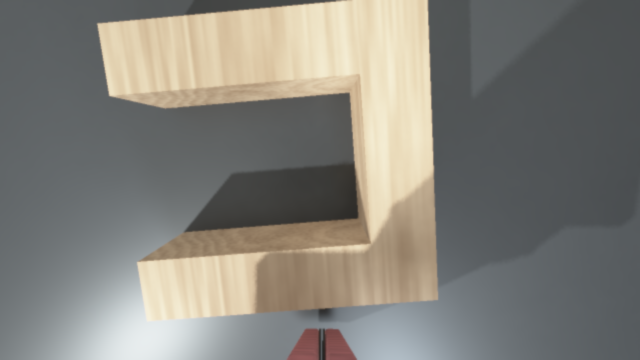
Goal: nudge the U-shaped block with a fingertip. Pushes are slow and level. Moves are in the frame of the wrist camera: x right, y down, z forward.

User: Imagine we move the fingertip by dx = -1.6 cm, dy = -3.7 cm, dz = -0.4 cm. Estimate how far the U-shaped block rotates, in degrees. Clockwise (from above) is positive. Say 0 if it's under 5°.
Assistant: 9
